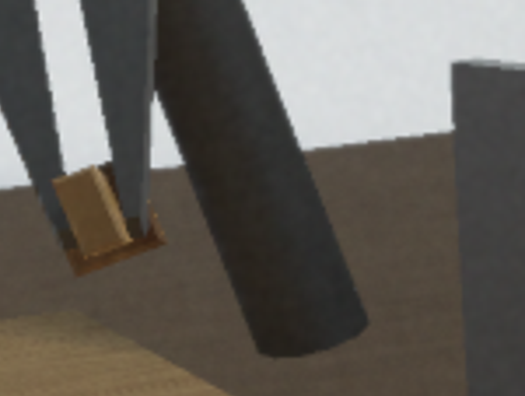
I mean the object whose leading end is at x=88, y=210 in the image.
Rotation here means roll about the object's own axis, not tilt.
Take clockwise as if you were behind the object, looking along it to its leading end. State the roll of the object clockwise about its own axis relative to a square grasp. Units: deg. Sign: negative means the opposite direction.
11
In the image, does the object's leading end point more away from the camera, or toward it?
toward
